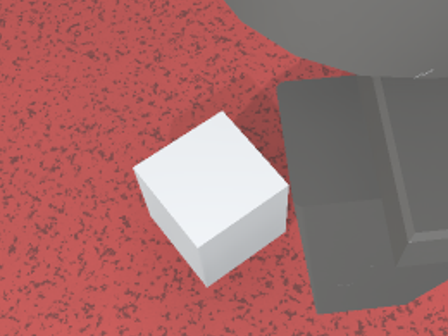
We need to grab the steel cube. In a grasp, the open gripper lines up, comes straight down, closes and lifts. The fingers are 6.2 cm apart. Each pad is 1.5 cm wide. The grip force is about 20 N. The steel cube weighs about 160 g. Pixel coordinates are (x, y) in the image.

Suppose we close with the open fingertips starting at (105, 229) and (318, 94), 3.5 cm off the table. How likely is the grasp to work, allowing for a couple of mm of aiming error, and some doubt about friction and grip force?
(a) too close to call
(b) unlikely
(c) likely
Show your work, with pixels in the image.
Way in: clear.
Between the pads: nothing. They close 0.7 cm short of it.
Answer: b
